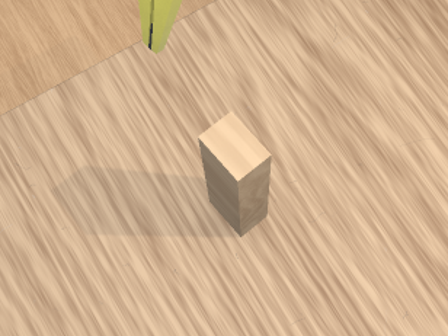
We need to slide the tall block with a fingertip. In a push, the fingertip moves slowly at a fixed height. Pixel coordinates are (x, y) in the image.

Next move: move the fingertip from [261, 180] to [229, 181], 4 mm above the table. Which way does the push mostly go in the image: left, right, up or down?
left

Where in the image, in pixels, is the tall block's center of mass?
[236, 181]

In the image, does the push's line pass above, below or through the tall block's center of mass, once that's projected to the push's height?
Above it

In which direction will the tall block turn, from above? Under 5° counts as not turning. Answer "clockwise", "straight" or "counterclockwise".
counterclockwise
